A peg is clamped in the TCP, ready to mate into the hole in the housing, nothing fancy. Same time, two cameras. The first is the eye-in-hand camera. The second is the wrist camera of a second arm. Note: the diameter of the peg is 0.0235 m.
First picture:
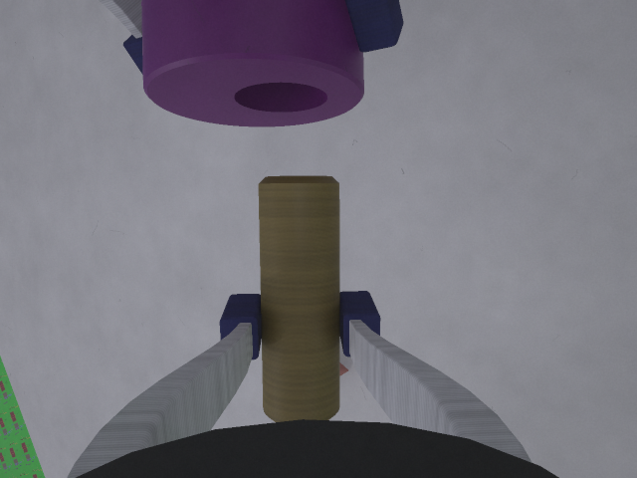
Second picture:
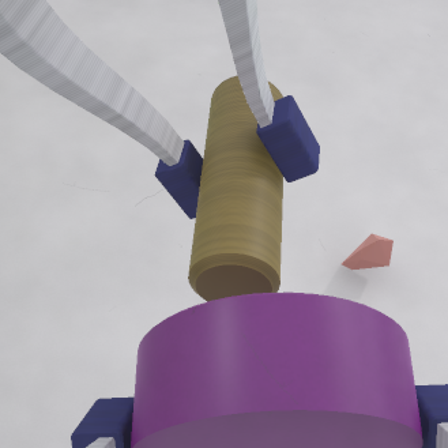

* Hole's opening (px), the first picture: (281, 98)
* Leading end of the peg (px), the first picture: (299, 176)
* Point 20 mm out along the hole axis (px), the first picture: (282, 169)
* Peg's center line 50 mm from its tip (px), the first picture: (300, 344)
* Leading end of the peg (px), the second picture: (233, 288)
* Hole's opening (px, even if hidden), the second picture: (245, 360)
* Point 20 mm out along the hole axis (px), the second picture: (244, 285)
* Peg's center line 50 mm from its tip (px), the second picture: (244, 150)
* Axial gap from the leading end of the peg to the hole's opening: 21.8 mm
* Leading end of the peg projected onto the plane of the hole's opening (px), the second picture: (234, 367)
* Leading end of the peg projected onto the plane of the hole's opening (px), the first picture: (297, 101)
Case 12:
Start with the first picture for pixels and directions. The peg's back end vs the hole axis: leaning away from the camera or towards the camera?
Away
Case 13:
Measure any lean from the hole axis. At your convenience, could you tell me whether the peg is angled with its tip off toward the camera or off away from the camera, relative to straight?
Toward
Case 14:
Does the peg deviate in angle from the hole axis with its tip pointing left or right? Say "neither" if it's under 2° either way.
neither
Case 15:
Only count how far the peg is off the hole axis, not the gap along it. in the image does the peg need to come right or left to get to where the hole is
left
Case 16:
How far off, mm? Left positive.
-4.6 mm
